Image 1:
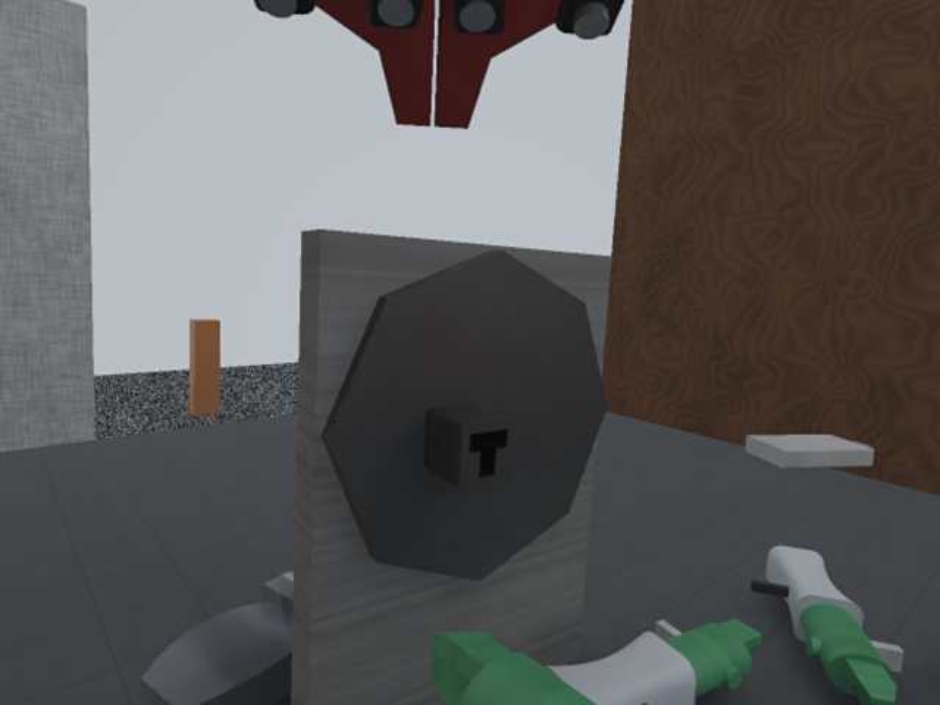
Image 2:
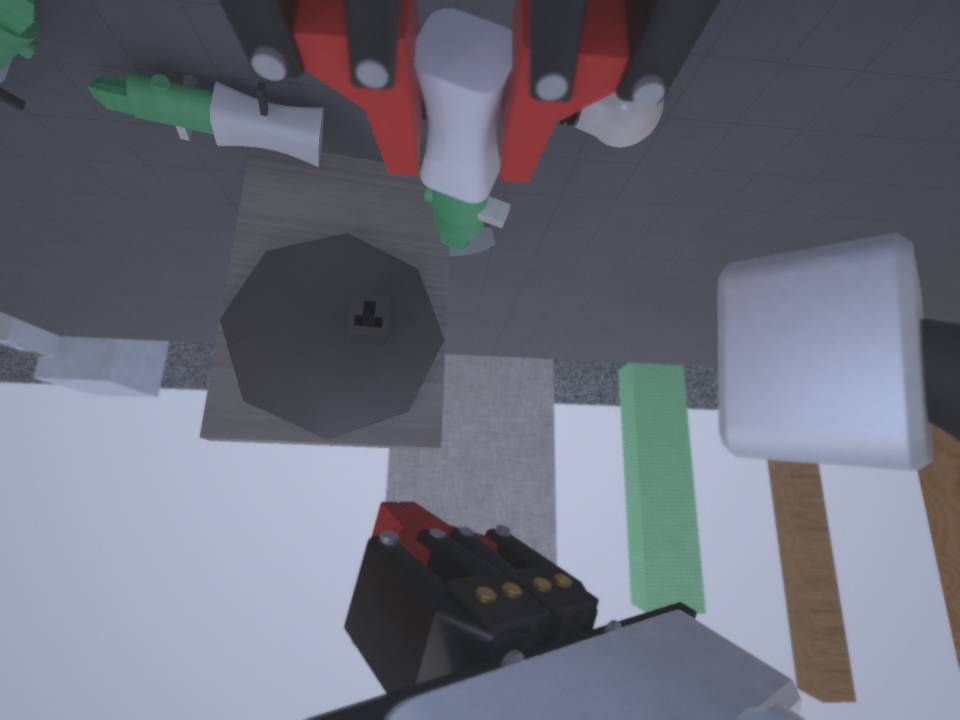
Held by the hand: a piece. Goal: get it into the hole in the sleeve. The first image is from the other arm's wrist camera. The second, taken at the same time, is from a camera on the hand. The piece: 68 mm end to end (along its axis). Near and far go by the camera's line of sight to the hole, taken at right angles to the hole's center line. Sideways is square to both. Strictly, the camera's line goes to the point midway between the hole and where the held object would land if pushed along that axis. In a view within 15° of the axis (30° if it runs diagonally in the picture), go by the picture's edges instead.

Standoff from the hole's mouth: 24.6 mm
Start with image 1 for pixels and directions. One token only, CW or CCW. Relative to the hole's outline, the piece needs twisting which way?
CCW
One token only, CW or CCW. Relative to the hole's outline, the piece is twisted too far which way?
CW
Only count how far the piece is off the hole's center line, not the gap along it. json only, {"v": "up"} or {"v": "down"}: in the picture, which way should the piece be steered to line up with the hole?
{"v": "up"}
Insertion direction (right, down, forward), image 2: [-0.23, 0.25, 0.94]
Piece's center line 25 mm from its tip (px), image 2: (459, 194)
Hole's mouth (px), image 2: (369, 313)
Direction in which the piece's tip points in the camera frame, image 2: [-0.07, 0.26, 0.96]
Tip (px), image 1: (438, 650)
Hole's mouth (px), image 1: (488, 454)
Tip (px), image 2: (457, 241)
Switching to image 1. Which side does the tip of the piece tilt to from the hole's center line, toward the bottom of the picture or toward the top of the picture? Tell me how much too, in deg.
Down, 6°
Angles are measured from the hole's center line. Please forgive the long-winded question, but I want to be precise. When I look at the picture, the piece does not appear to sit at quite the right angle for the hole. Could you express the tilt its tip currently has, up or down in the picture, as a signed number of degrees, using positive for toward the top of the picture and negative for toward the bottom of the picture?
-6°
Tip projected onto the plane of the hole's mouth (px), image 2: (445, 274)
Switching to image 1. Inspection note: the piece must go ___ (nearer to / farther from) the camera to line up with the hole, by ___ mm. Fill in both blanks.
Farther from, 8.4 mm
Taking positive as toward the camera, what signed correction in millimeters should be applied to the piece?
-8.4 mm
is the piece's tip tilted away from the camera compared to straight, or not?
no
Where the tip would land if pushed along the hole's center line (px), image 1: (367, 569)
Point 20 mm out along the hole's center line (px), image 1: (558, 488)
